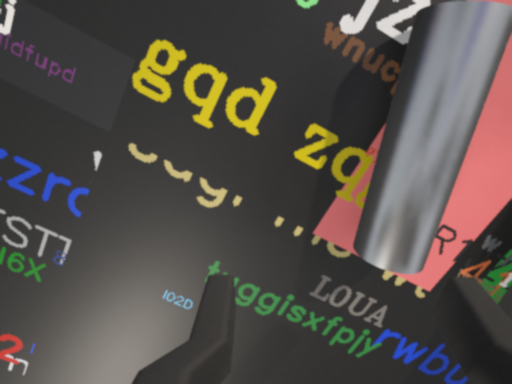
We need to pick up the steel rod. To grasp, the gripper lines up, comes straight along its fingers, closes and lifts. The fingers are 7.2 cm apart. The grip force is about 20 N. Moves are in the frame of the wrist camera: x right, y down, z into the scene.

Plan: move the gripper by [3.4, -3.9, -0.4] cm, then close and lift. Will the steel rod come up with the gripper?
No.

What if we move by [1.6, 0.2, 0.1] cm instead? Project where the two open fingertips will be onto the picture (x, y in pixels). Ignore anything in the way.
[279, 298] and [481, 300]

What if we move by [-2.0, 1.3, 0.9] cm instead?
[186, 319] and [373, 322]

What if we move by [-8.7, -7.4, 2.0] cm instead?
[33, 104] and [201, 104]
